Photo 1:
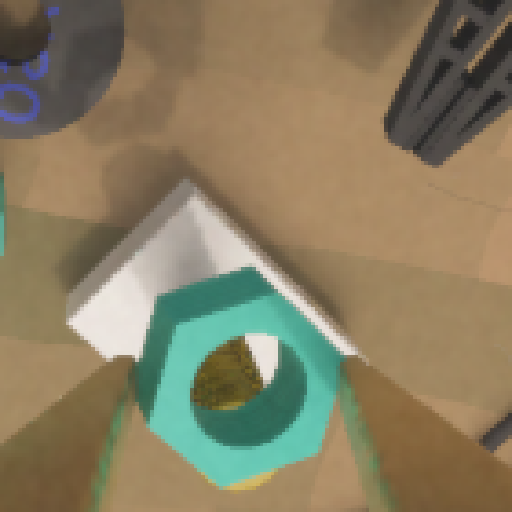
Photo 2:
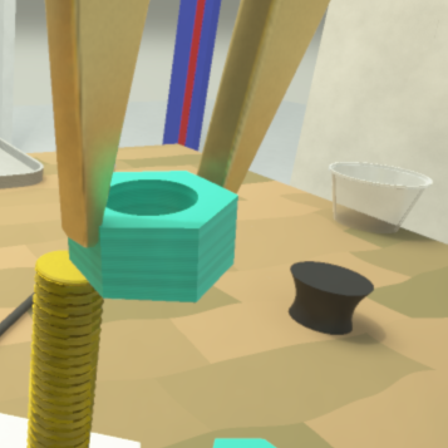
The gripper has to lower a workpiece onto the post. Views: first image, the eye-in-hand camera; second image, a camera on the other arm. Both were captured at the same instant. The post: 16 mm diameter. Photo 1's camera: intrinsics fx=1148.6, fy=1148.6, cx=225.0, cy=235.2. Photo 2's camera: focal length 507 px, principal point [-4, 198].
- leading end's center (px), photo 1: [224, 356]
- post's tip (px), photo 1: [239, 448]
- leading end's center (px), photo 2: [147, 262]
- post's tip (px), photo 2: [70, 264]
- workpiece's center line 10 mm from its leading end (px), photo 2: [147, 214]
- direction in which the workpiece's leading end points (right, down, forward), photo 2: [0.12, 0.92, 0.37]
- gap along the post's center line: 8 mm
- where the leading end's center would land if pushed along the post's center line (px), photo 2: [143, 298]
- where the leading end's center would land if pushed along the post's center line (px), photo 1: [218, 340]

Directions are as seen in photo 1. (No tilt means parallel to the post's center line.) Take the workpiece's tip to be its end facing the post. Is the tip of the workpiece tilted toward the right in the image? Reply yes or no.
no

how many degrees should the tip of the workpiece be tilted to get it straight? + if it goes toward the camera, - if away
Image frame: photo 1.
-4°

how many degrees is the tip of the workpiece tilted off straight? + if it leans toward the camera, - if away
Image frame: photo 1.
+4°

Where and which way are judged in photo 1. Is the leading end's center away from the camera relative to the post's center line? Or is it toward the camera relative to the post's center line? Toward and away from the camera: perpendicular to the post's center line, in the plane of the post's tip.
toward

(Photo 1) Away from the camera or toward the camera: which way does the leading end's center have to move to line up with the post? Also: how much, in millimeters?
away, 18 mm

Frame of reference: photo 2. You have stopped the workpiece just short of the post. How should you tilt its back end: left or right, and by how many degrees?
Right, 7°

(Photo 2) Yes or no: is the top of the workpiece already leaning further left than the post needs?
yes
